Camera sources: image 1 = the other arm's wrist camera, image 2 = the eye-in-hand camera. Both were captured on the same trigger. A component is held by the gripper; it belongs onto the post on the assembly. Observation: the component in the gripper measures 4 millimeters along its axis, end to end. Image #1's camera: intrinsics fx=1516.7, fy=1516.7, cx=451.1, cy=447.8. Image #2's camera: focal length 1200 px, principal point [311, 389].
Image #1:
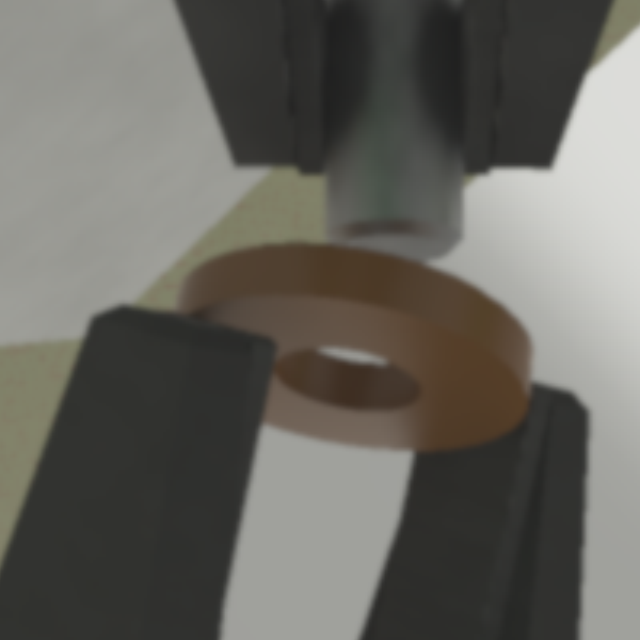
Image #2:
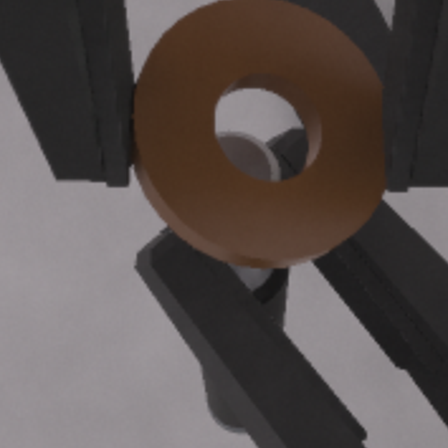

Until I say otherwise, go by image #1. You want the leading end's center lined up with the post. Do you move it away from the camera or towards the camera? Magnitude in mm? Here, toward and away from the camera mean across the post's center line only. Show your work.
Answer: Image #1: leading end at [356, 330], post at [394, 250]
Image #2: leading end at [257, 140], post at [230, 173]
Let g be the gap along the axis, d the offset away from image #1's camera, and s the offset to the right in image #1
s ≈ -2.8 mm
In image #1 it looks 6.0 mm out along the axis: 0.97 g + 0.25 d = 6.0
In image #2 it looks 3.3 mm out along the axis: 0.37 g + 0.73 d - 0.58 s = 3.3
Solving: g = 6.4 mm, d = -1.0 mm
Answer: away, 1.0 mm
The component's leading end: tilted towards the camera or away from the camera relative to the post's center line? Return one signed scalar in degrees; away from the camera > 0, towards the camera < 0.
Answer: 13
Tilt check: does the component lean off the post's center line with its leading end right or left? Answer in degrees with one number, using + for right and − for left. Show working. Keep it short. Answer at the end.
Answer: Leading end at [356, 330]
10 mm back along its center line: [334, 452]
If it were straight, that would be at [356, 462]
The difference has a component of 21.3 px left
At about 13.55 px/mm, that's 21.3 / 13.55 = 1.6 mm
Its rear end leans asin(1.6 / 10) = 9° that way, so its leading end points right
Answer: 9
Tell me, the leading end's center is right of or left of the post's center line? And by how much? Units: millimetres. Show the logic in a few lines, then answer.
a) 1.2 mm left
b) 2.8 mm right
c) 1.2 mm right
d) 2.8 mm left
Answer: Leading end at [356, 330], post at [394, 250]
Gap along the axis ≈ 6.5 mm
Pushed straight on, it lands at [357, 246]
Its miss has a component of 37.2 px left
Scale that way ≈ 13.09 px/mm
Offset = 37.2 / 13.09 = 2.8 mm
Answer: d
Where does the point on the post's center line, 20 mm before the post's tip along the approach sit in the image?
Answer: [394, 509]
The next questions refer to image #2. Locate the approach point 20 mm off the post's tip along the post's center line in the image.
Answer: [226, 92]
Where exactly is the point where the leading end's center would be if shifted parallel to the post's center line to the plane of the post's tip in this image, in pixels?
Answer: [257, 164]
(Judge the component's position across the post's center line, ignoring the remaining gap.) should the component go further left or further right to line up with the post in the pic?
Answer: further left
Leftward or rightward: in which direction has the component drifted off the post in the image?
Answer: Rightward
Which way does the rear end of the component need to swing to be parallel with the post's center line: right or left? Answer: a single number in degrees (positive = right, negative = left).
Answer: -16
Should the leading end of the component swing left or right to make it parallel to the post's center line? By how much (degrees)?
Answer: right, 16°
